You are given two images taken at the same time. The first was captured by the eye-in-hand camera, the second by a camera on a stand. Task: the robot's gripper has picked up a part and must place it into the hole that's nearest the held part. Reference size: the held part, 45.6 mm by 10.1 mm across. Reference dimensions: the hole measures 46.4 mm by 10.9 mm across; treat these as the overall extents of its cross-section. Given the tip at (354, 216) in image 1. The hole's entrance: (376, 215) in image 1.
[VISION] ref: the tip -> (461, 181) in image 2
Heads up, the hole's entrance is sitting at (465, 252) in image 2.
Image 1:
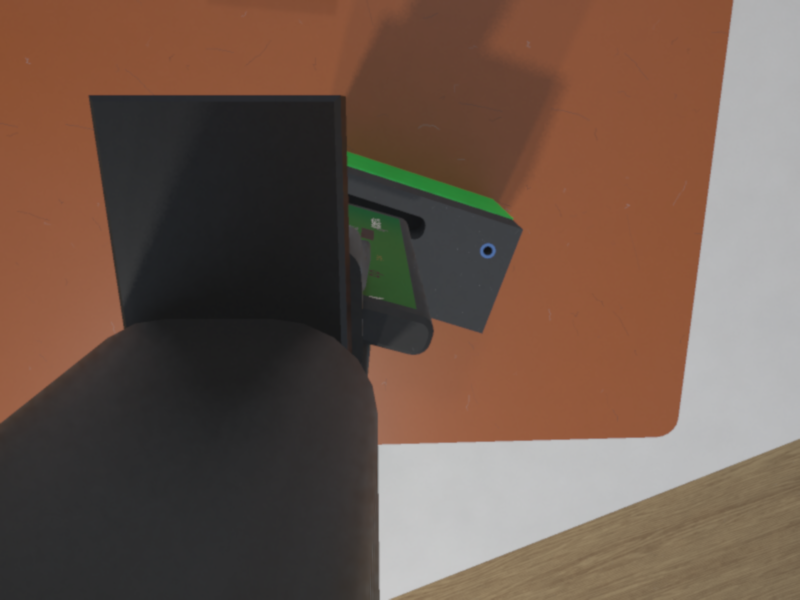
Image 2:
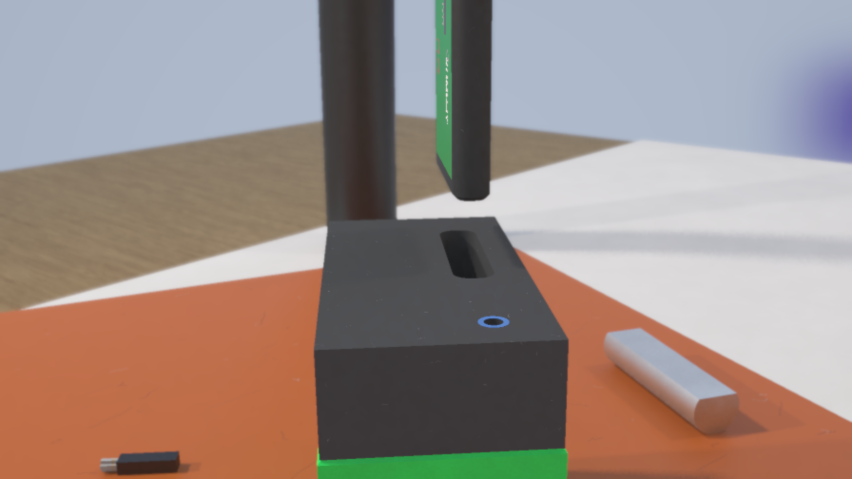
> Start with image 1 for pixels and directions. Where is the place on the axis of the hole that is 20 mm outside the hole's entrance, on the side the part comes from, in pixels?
(374, 223)
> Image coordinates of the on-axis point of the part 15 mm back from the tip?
(353, 223)
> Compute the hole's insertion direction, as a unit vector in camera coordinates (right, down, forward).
[0.00, -0.30, 0.95]
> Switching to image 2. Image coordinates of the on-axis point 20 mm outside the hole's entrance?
(465, 182)
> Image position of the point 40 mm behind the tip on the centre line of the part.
(461, 37)
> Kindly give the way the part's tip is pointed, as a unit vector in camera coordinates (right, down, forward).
[0.01, 0.95, 0.31]
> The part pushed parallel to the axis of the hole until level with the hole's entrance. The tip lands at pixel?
(461, 243)
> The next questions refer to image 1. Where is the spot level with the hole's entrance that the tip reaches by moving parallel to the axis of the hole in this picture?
(357, 209)
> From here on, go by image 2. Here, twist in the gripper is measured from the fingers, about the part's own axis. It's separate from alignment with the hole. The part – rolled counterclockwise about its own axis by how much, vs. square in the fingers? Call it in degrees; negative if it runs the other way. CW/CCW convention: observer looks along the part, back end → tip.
-16.4
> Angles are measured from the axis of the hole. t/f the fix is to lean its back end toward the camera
false
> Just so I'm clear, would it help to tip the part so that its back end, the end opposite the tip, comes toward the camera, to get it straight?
No
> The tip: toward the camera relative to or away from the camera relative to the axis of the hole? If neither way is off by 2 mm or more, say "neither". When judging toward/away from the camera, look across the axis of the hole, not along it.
Away
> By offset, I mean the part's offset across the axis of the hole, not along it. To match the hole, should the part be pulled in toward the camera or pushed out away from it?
Pulled in
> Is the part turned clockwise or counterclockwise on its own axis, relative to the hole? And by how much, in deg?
Counterclockwise, 1.5°
